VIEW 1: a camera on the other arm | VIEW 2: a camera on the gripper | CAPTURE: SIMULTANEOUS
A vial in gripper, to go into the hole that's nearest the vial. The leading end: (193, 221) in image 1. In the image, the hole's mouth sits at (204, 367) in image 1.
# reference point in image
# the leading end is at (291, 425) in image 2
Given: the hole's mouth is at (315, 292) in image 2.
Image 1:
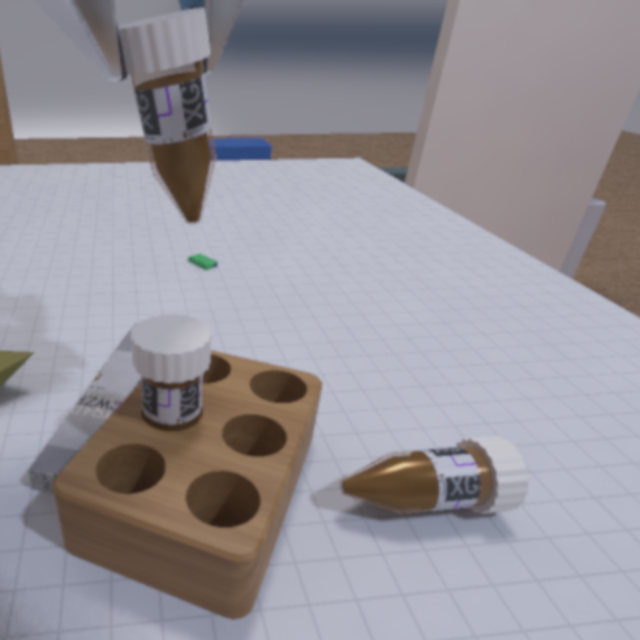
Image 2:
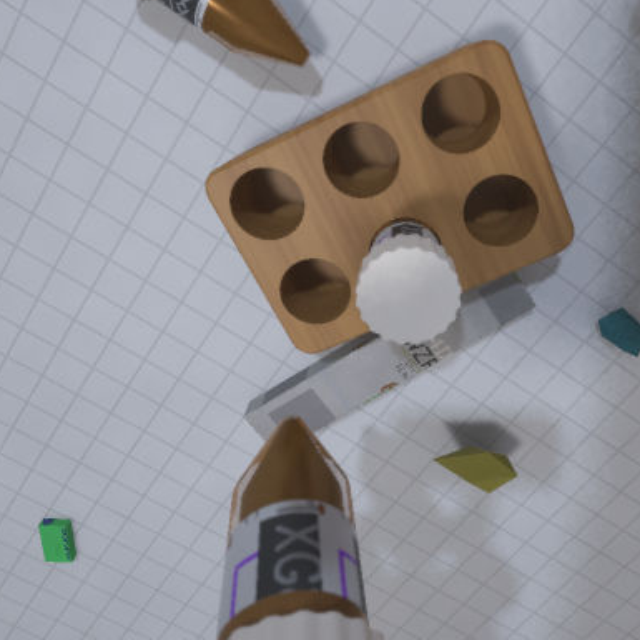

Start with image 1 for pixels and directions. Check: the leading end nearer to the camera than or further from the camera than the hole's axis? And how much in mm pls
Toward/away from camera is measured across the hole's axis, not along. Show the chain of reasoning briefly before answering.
Image 1: leading end at (193, 221), hole at (204, 367)
Image 2: leading end at (291, 425), hole at (315, 292)
Let g be the gap along the axis, d the offset away from image 1's camera, and s the offset to the right in image 1
s ≈ -6.4 mm
In image 1 it looks 64.1 mm out along the axis: 0.83 g + 0.56 d + 0.01 s = 64.1
In image 2 it looks 35.8 mm out along the axis: 0.42 g + 0.83 d - 0.37 s = 35.8
Solving: g = 76.1 mm, d = 1.8 mm
=> 1.8 mm further

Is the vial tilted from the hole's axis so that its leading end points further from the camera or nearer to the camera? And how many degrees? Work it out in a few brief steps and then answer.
If it were straight, the vial would be seen about 72° from end-on
It's seen about 69° from end-on
Its back end leans 72 - 69 = 3° nearer to the camera, so its leading end points further from the camera
=> 3 deg further

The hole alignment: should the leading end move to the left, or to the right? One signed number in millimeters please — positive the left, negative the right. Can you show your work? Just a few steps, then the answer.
Leading end at (193, 221), hole at (204, 367)
Gap along the axis ≈ 76.2 mm
Pushed straight in, it lands at (191, 366)
Its miss has a component of 12.2 px to the left
Scale that way ≈ 1.92 px/mm
Offset = 12.2 / 1.92 = 6.4 mm
=> -6.4

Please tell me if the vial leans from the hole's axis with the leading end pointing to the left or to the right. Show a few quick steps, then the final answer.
Leading end at (193, 221)
50 mm back along its center line: (171, 97)
If it were straight, that would be at (195, 93)
The difference has a component of 23.8 px to the left
At about 2.61 px/mm, that's 23.8 / 2.61 = 9.1 mm
Its back end leans asin(9.1 / 50) = 10° that way, so its leading end points to the right
=> Right
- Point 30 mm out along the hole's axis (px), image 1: (205, 316)
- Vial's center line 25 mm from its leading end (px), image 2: (292, 501)
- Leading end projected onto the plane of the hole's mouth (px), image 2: (324, 304)
